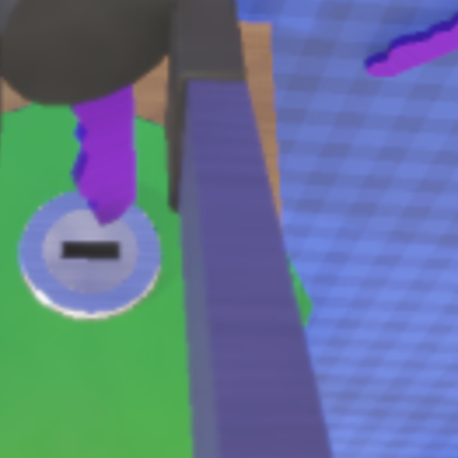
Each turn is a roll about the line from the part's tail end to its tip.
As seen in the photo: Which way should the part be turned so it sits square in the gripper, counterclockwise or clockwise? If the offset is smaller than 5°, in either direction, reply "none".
Clockwise
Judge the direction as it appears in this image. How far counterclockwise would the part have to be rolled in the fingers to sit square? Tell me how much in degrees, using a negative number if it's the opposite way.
-25
